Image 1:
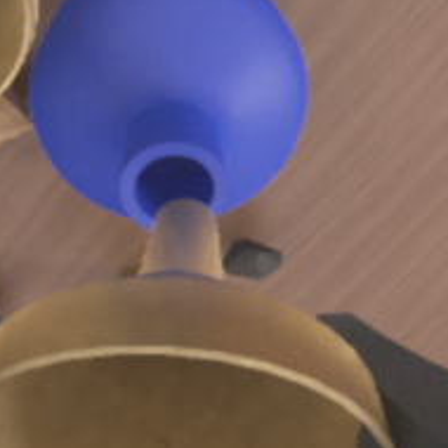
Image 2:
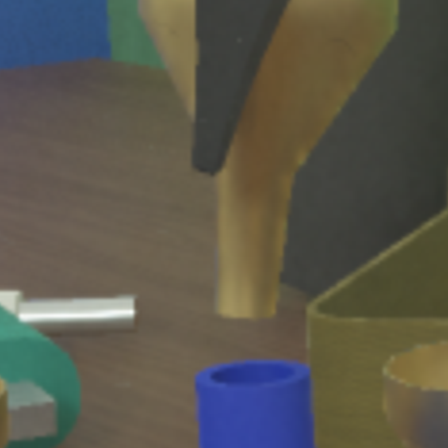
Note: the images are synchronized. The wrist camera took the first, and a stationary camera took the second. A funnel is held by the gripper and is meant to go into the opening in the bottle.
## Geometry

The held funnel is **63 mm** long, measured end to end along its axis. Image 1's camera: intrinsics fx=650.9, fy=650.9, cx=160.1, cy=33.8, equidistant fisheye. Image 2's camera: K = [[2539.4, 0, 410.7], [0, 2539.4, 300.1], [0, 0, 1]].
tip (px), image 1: (185, 226)
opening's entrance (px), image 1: (174, 190)
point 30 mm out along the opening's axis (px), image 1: (180, 290)
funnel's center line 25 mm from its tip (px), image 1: (178, 306)
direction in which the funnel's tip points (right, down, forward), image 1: [0.07, -0.19, 0.98]
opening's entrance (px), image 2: (252, 374)
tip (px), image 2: (244, 312)
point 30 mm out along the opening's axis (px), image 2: (242, 213)
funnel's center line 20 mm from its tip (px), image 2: (252, 204)
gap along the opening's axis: 1.19 cm
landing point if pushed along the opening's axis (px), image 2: (248, 376)
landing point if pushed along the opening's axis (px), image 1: (182, 191)
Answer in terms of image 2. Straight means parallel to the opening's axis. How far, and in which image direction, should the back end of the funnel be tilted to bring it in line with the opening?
8° to the left
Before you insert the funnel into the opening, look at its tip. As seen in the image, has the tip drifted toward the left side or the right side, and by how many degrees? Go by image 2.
The left side, 8 degrees
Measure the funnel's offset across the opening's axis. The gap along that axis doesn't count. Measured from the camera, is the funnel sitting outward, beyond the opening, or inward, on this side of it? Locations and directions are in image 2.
Inward
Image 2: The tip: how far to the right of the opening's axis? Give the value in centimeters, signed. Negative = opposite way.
-0.09
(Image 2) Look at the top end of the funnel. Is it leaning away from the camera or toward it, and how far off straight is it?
Away from the camera, 2 degrees
